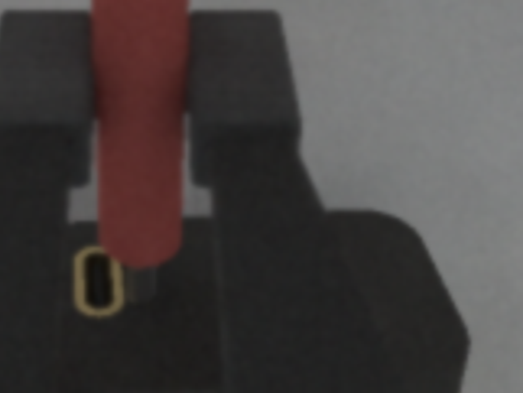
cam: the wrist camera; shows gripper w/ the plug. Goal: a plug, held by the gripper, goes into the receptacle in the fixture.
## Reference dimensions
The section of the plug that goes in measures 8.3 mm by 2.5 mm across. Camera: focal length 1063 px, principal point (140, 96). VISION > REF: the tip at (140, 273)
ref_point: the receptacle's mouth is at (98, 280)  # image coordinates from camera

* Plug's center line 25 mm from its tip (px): (140, 59)
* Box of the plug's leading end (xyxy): [127, 243, 153, 305]
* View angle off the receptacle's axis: 50 degrees
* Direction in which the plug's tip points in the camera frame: [0.00, 0.80, 0.59]
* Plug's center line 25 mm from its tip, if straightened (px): (140, 42)
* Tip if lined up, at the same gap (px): (98, 270)
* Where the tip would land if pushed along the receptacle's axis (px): (140, 283)

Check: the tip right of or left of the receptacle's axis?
Right

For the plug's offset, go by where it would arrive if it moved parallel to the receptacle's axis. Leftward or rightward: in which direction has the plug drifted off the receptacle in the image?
Rightward

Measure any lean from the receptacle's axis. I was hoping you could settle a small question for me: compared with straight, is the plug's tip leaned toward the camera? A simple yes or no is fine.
No

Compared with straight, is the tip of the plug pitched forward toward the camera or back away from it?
The tip is pitched back away from the camera.

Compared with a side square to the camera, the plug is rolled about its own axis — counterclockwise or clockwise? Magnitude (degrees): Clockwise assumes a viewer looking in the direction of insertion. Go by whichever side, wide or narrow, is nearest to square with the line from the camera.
0 degrees

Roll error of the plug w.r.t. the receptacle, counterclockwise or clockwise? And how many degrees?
Clockwise, 4 degrees

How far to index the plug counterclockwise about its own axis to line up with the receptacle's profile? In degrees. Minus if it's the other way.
4
